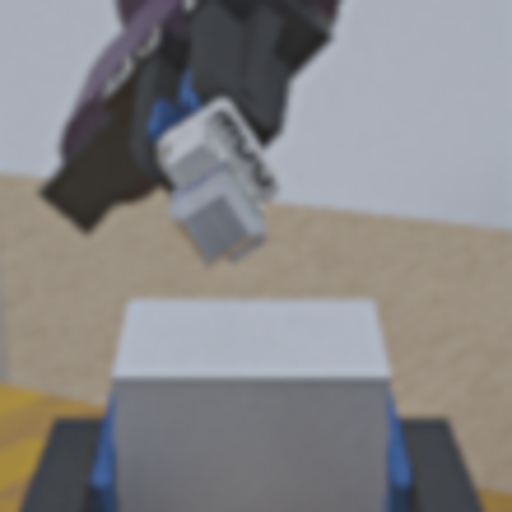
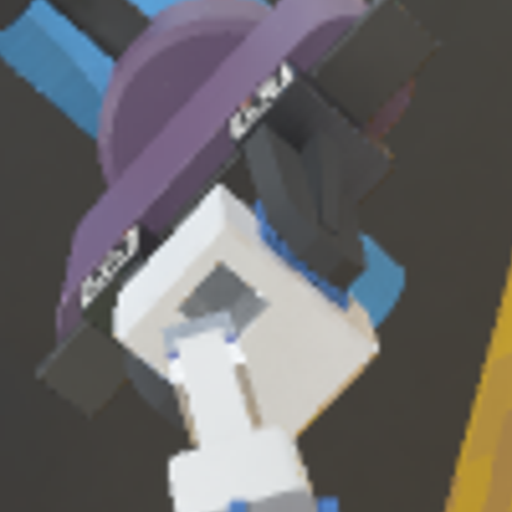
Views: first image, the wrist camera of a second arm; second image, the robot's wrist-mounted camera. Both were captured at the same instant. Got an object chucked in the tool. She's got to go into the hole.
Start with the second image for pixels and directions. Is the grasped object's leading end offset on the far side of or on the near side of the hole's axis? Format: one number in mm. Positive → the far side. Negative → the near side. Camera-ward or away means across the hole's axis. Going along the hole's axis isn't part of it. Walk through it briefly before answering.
The second image: tip at [201, 341], hole at [223, 306]
The first image: tip at [216, 227], hole at [229, 379]
Let g be the gap along the axis, d the offset away from the second image's camera, and s the offset to the right in the second image
s ≈ -3.3 mm
In the second image it looks 4.1 mm out along the axis: 0.33 g + 0.94 d + 0.02 s = 4.1
In the first image it looks 18.3 mm out along the axis: 0.4 g - 0.63 d - 0.67 s = 18.3
Solving: g = 30.4 mm, d = -6.2 mm
So: -6.2

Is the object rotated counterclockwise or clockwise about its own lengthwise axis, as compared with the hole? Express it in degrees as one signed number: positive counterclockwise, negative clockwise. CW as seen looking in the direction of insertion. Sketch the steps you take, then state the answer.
Across its tip, its midline runs from [178, 347] to [224, 334]
Matched to the hole, that would run from [185, 358] to [217, 324]
So it's rolled about 33° clockwise
So: -33

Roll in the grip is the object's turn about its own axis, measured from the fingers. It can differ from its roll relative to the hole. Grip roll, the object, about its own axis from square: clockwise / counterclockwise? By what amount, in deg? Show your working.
Across its tip, its midline runs from [178, 347] to [224, 334]
Square in the fingers, that would run from [177, 342] to [225, 339]
So it's rolled about 13° counterclockwise
So: 13° counterclockwise

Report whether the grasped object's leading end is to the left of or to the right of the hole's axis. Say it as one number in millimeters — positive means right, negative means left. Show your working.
Tip at [201, 341], hole at [223, 306]
Gap along the axis ≈ 30.3 mm
Pushed straight in, it lands at [198, 267]
Its miss has a component of 22.5 px left
Scale that way ≈ 6.87 px/mm
Offset = 22.5 / 6.87 = 3.3 mm
So: -3.3

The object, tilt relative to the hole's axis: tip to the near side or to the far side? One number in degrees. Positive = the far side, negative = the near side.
-4

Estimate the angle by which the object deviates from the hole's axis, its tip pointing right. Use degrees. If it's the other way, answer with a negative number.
-5

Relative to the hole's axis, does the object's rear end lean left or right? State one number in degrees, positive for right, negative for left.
5
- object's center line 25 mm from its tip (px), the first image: [217, 191]
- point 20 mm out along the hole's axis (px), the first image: [232, 309]
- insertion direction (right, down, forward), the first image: [0.00, 0.37, -0.93]
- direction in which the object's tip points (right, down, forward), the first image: [0.02, 0.27, -0.96]
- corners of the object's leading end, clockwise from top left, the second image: [172, 326], [218, 313], [230, 355], [184, 368]
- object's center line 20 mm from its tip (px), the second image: [220, 411]
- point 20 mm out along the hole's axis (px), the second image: [227, 355]
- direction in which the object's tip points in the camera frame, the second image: [-0.15, -0.44, 0.88]
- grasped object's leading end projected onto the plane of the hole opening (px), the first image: [209, 317]
